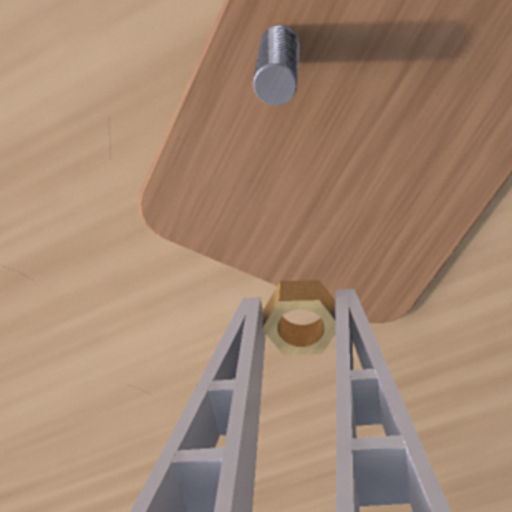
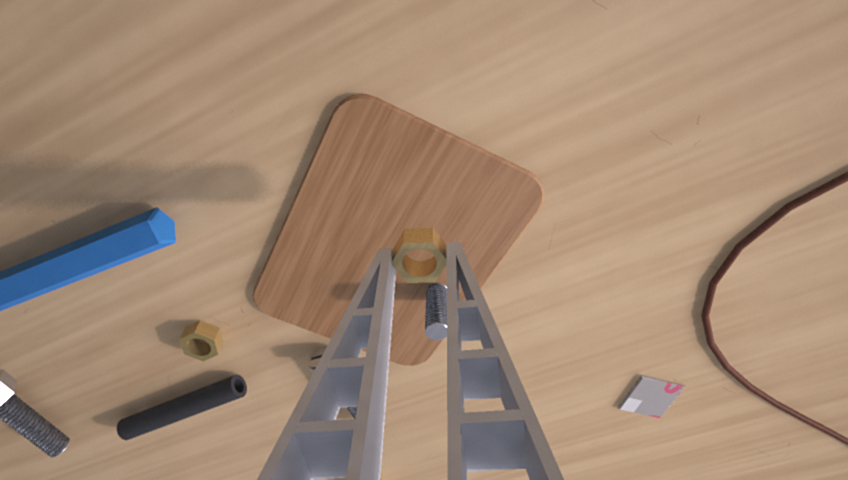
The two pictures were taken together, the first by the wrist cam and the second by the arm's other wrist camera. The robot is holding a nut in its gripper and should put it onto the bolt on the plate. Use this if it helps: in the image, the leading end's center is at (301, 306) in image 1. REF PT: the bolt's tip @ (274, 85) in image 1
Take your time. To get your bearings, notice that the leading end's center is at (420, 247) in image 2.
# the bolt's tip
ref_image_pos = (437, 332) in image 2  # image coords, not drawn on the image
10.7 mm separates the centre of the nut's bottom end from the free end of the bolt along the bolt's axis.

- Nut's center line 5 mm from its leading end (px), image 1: (301, 322)
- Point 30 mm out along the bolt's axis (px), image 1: (264, 167)
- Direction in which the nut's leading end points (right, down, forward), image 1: [0.03, -0.58, 0.81]
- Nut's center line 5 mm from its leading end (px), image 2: (419, 258)
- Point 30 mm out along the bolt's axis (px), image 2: (436, 407)
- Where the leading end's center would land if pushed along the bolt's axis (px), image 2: (421, 225)
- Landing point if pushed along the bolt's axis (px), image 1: (303, 274)
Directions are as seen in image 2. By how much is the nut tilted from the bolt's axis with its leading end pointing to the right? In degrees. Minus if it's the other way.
-0.1
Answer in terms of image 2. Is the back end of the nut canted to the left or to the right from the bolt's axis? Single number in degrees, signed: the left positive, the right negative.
-0.1
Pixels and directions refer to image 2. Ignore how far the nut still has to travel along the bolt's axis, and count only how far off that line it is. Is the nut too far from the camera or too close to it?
Too close to the camera, by 40 mm.
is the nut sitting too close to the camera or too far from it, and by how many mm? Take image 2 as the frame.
too close to the camera, 40 mm
